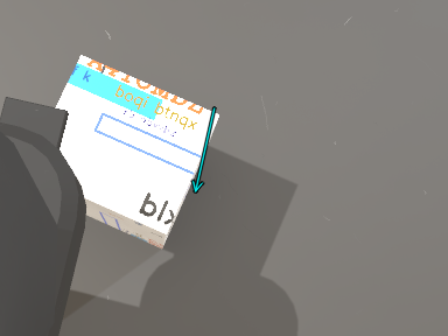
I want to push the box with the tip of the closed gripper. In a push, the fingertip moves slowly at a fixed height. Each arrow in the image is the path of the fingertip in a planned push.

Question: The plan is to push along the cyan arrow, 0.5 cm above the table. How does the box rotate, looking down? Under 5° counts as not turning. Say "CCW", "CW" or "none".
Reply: CW
